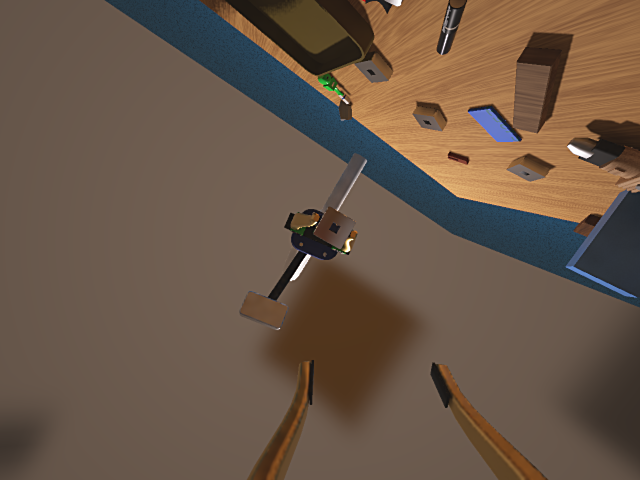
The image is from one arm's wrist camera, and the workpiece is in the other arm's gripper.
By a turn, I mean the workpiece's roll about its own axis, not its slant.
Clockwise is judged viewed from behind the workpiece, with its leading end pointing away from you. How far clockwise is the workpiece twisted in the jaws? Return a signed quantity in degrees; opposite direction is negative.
-6
